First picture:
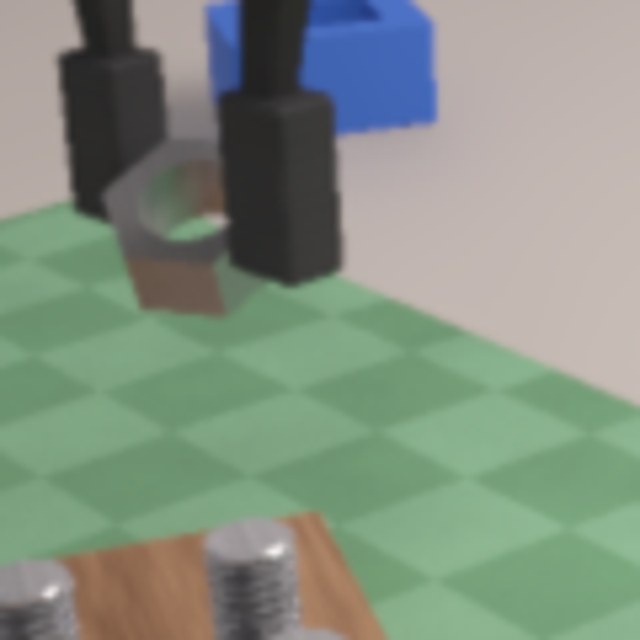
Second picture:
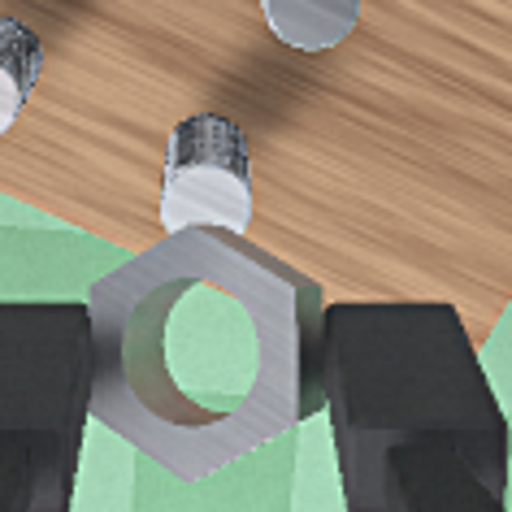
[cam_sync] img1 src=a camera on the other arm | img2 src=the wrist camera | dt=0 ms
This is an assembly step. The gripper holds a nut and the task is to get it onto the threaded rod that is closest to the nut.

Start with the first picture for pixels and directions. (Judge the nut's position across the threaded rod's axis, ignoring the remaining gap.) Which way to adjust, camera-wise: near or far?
Near.

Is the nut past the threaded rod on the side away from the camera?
Yes

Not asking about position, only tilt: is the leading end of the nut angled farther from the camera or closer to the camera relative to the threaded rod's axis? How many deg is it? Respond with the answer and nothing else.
farther, 29 degrees

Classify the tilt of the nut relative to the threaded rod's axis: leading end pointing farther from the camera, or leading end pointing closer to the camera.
farther

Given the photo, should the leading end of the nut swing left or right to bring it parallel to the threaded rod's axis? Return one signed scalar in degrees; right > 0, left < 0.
-7

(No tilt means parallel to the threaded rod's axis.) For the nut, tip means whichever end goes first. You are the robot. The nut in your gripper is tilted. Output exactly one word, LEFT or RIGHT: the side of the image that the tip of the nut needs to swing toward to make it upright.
LEFT

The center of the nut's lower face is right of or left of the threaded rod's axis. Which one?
left

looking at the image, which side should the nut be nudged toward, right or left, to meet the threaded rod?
right
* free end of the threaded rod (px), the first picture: (248, 537)
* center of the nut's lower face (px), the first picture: (206, 254)
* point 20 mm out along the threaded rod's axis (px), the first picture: (231, 363)
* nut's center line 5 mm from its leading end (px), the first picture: (197, 222)
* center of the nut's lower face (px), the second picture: (225, 343)
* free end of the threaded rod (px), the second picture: (206, 207)
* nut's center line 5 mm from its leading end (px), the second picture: (205, 348)
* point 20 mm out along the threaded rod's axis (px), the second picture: (206, 289)
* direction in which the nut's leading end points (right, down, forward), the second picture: [0.33, 0.15, 0.93]
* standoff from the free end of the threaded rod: 31.8 mm
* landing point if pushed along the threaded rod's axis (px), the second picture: (221, 200)
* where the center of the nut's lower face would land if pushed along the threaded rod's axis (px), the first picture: (233, 535)
